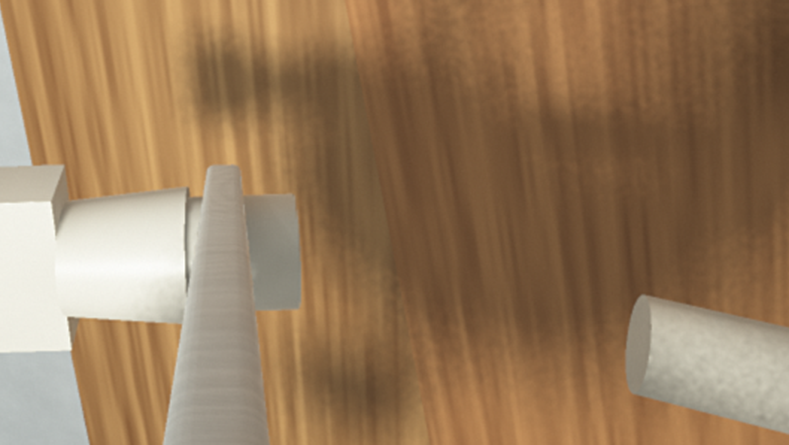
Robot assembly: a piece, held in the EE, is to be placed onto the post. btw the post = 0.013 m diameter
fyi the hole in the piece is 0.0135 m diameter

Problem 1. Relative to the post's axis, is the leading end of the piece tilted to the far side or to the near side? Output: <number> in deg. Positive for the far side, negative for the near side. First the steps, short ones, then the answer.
If it were straight, the piece would be seen about 99° from end-on
It's seen about 86° from end-on
Its back end leans 99 - 86 = 13° to the near side, so its leading end points to the far side
Answer: 13
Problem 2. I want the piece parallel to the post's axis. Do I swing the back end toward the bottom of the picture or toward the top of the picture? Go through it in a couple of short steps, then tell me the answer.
Leading end at [296, 250]
30 mm back along its center line: [111, 256]
If it were straight, that would be at [127, 210]
The difference has a component of 47.6 px toward the bottom of the picture
At about 6.18 px/mm, that's 47.6 / 6.18 = 7.7 mm
Its back end leans asin(7.7 / 30) = 15° that way, so its leading end points toward the top of the picture
Answer: up
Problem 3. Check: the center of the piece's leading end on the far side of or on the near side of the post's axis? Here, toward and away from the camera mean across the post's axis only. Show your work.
Leading end at [296, 250], post at [637, 343]
Gap along the axis ≈ 49.1 mm
Pushed straight on, it lands at [627, 329]
Its miss has a component of 11.8 px to the far side
Scale that way ≈ 1.75 px/mm
Offset = 11.8 / 1.75 = 6.7 mm
Answer: far side
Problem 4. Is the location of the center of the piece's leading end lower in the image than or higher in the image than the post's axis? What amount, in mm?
higher, 1.5 mm
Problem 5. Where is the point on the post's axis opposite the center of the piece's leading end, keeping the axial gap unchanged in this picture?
[288, 258]
